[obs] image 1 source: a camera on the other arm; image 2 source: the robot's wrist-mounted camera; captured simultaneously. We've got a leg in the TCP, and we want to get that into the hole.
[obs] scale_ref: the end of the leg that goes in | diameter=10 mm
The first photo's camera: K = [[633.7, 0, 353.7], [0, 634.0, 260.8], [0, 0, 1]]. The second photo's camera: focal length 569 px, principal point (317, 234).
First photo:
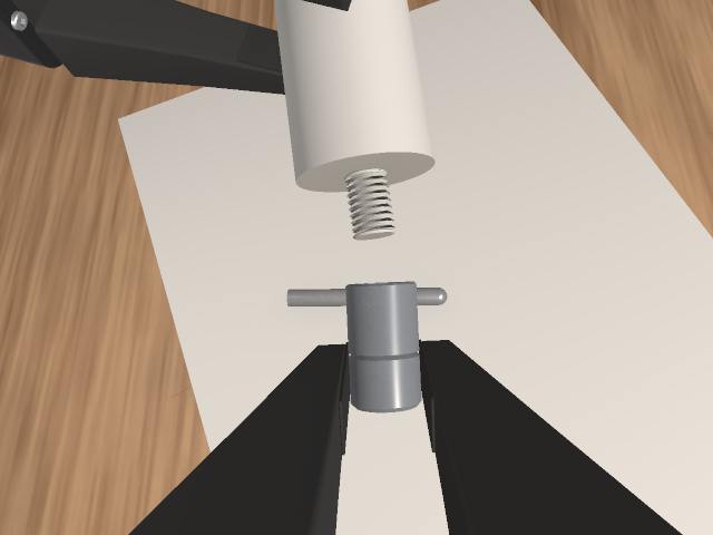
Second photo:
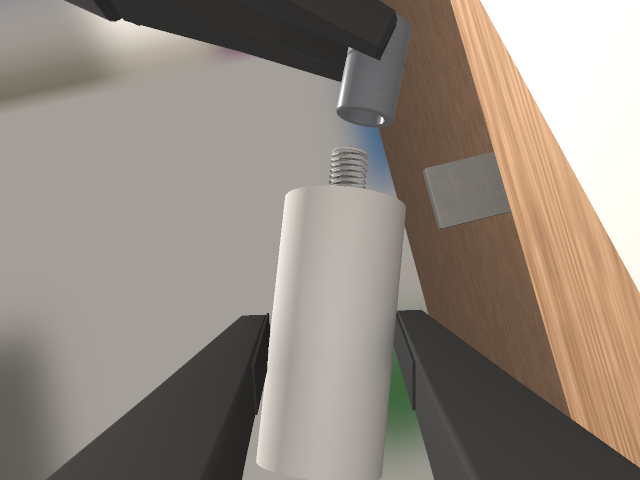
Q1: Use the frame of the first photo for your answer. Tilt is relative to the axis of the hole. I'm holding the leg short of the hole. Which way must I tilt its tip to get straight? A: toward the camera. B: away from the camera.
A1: B
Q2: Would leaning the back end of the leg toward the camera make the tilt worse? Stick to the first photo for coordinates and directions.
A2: No
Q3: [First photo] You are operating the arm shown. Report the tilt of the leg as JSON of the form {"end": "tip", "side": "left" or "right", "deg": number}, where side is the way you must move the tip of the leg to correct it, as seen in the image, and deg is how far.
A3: {"end": "tip", "side": "left", "deg": 6}
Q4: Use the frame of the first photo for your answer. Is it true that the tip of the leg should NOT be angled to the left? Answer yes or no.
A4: no
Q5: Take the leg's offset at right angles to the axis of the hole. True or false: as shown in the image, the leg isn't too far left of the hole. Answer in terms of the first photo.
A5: False
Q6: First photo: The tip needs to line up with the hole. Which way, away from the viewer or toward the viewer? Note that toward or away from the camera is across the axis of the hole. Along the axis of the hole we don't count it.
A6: away
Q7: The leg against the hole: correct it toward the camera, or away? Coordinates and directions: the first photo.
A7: away
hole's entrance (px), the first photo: (380, 283)
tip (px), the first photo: (374, 236)
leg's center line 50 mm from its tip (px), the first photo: (343, 26)
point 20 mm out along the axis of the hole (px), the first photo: (376, 195)
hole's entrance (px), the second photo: (364, 117)
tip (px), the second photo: (350, 152)
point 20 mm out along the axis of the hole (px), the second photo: (350, 188)
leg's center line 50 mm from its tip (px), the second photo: (331, 340)
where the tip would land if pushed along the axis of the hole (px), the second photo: (357, 115)
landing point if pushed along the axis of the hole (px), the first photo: (376, 283)
